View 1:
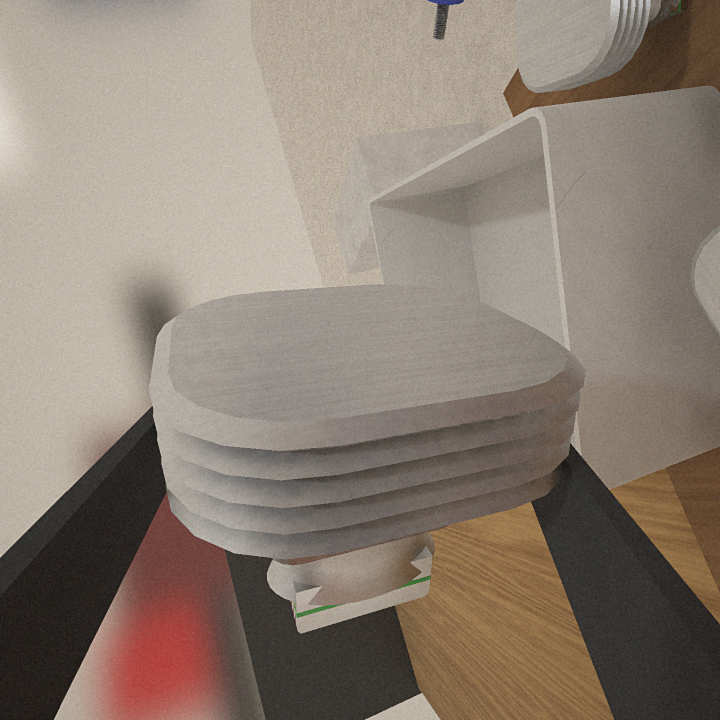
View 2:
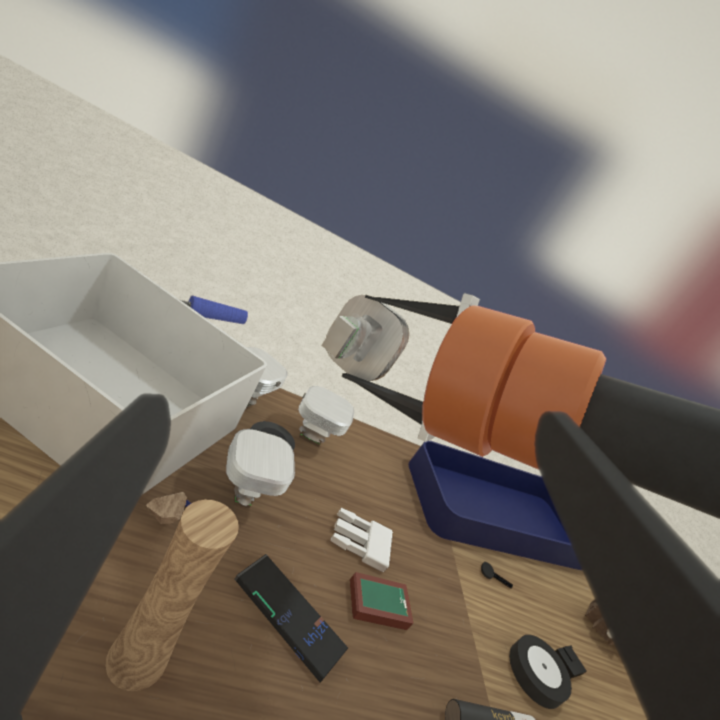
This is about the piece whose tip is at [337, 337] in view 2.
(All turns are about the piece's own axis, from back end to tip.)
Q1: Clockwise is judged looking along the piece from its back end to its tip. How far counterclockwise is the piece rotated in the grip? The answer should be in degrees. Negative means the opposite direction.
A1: 20
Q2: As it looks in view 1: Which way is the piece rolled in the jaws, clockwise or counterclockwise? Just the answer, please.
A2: counterclockwise
